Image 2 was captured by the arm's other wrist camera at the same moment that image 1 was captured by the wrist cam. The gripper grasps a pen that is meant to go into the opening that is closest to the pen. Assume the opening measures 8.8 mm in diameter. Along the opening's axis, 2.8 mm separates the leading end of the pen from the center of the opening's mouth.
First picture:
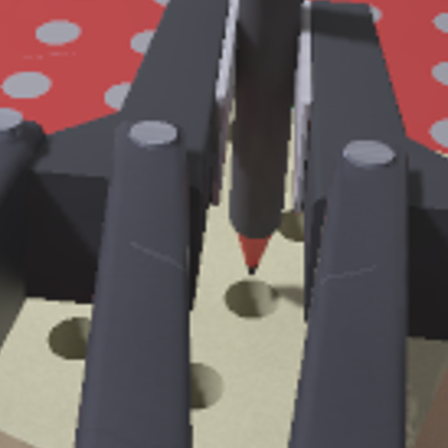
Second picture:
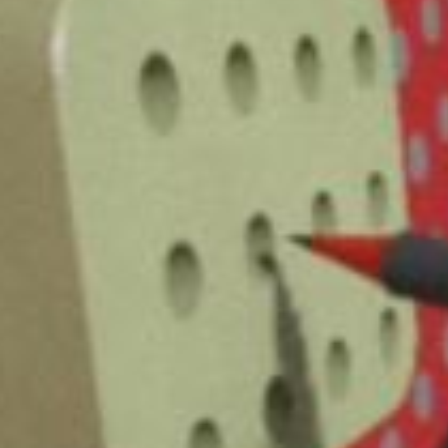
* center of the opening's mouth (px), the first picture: (251, 298)
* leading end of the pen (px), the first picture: (251, 274)
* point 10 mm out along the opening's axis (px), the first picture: (253, 247)
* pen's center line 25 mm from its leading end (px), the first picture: (258, 180)
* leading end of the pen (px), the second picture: (289, 237)
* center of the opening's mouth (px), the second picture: (260, 249)
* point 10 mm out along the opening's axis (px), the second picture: (340, 248)
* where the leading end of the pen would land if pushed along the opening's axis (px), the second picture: (266, 237)
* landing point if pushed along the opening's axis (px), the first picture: (251, 288)
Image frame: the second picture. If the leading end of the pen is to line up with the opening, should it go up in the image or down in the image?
down
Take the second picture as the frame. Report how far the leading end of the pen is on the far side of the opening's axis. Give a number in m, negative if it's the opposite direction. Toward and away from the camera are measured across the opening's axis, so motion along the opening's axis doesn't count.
0.0019
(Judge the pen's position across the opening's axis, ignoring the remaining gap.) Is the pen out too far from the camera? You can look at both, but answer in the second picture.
Yes
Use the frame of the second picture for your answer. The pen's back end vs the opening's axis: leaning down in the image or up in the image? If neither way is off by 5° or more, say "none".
down
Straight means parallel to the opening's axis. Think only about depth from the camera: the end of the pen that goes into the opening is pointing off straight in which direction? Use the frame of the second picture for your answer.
Away from the camera
